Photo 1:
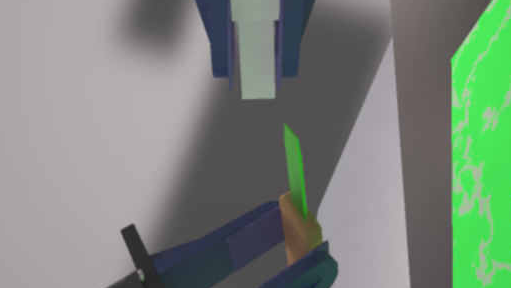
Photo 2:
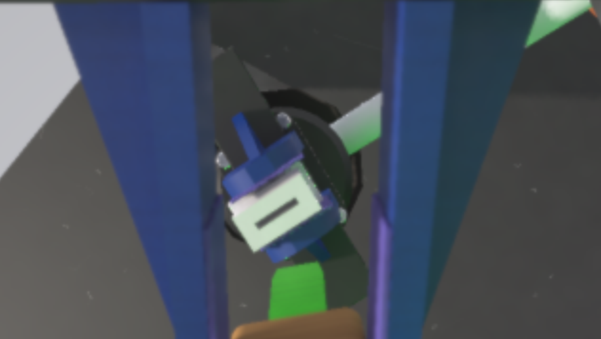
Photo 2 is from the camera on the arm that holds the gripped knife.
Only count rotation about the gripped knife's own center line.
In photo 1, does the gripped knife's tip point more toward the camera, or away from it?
toward
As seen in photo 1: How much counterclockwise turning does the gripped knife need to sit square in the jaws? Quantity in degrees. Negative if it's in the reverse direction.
+10
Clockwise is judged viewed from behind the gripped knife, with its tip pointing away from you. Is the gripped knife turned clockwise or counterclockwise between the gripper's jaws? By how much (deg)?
counterclockwise, 10°
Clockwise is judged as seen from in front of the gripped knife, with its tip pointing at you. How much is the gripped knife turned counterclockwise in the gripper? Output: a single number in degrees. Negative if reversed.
-10
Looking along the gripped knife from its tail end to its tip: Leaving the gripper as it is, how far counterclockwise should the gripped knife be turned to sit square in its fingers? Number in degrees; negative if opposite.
-10
